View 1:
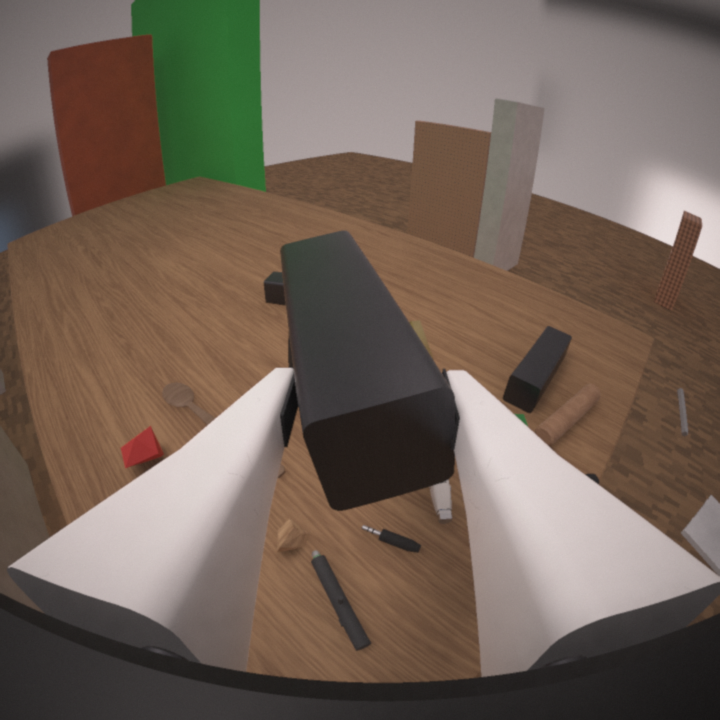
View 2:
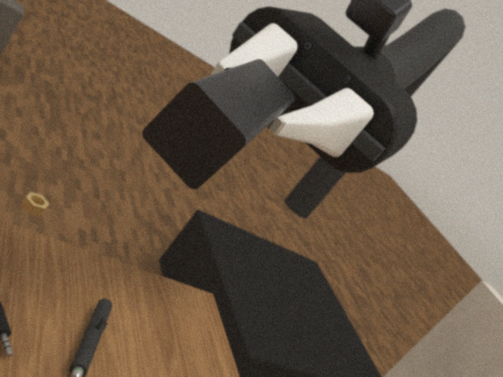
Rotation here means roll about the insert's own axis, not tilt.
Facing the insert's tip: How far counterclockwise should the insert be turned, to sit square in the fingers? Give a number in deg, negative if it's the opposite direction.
9
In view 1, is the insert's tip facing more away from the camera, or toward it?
away
